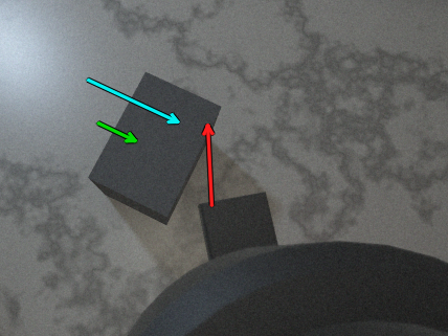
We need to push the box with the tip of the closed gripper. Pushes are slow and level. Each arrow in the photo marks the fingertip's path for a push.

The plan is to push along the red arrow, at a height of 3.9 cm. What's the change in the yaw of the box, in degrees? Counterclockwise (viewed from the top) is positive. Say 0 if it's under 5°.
15
